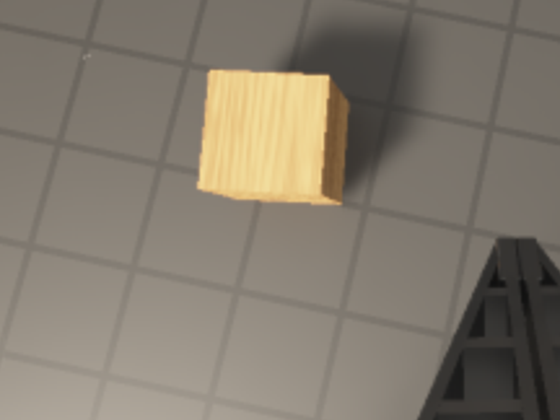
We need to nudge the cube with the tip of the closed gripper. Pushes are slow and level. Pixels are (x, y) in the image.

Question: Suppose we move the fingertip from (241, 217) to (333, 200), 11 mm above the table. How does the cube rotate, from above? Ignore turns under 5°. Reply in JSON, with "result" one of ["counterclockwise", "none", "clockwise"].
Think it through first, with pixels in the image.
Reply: In the image, it goes mostly right.
The center of mass is at (280, 141). Projected to the push's height, it's at (287, 146).
The push's line passes below the center of mass.
Pushing right, below the center of mass, turns it counterclockwise.
Answer: {"result": "counterclockwise"}
